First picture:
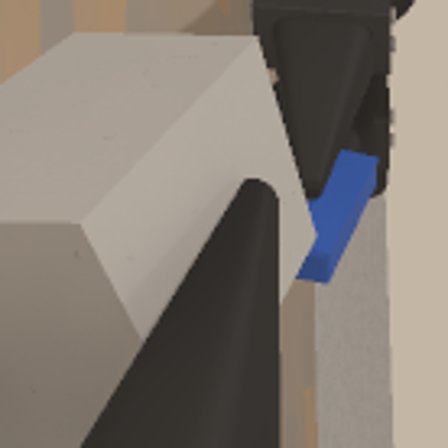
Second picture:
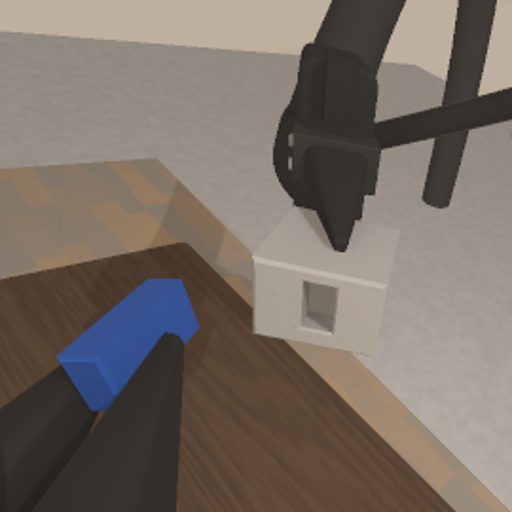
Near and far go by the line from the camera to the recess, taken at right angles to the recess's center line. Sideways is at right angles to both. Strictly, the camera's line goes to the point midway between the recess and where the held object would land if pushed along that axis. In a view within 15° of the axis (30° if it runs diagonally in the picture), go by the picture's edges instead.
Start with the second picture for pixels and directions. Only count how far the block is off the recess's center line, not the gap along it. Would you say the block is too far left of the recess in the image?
Yes

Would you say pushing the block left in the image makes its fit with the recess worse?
Yes

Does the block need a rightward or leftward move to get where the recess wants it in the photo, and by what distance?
Rightward, 30.2 mm

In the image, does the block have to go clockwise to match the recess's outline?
Yes.

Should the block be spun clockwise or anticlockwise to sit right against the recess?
clockwise
